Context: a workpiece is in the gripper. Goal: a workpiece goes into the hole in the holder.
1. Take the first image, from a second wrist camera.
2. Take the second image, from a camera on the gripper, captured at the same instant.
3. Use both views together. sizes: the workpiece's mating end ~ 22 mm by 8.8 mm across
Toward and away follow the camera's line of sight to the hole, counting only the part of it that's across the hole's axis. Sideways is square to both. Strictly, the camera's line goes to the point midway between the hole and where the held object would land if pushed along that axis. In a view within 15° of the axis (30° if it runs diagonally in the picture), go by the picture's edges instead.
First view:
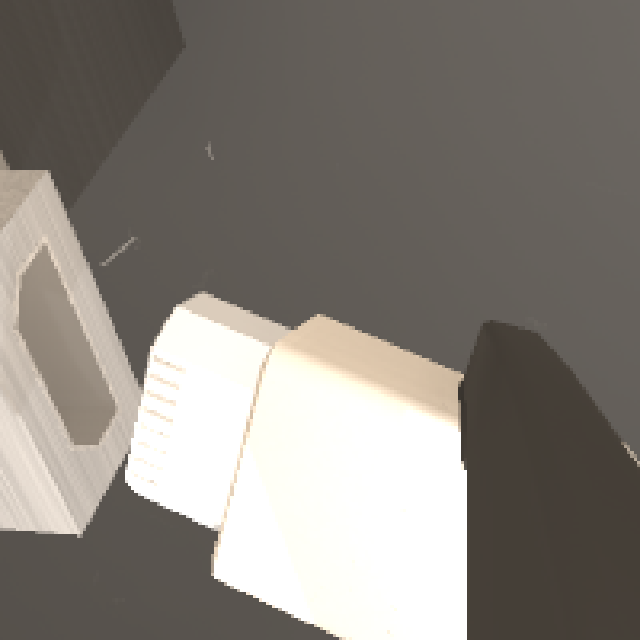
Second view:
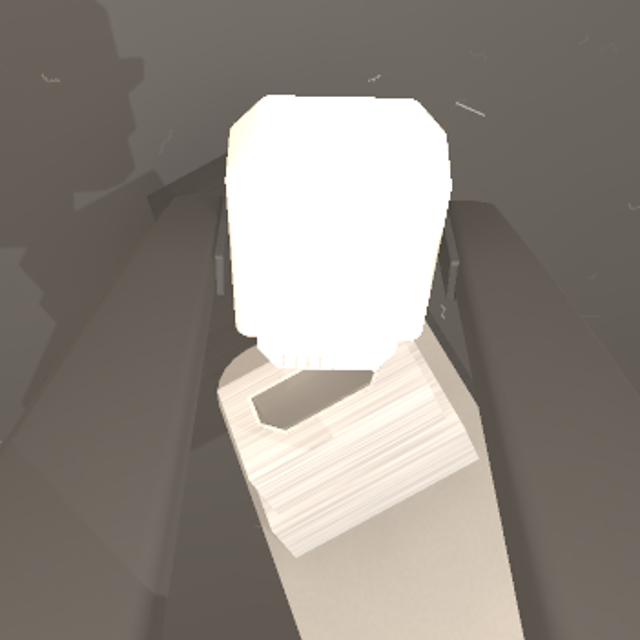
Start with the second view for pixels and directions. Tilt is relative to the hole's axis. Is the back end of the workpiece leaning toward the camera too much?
Yes
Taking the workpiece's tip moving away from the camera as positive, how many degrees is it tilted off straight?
13°
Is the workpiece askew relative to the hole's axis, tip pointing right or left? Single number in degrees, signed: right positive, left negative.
-17
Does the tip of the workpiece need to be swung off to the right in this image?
Yes.
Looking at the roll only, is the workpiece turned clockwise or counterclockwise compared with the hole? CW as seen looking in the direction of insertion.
Clockwise
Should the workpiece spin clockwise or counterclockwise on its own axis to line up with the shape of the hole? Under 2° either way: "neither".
Counterclockwise
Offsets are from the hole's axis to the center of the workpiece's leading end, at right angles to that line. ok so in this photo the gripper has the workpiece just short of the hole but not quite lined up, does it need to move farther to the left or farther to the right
farther to the left
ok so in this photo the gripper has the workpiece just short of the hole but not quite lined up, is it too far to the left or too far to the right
too far to the right
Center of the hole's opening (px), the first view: x=65, y=358
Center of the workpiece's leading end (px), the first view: x=158, y=399
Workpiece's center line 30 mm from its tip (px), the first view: x=423, y=518
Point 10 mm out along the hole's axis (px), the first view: x=153, y=361
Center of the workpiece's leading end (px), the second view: x=326, y=345
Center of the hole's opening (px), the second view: x=318, y=386
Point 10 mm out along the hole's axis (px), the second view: x=297, y=354
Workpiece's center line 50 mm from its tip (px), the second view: x=339, y=129
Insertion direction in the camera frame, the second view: [0.35, 0.65, 0.67]
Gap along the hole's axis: 9.1 mm
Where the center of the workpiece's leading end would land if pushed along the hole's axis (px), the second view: x=344, y=375
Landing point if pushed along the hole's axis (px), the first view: x=79, y=396
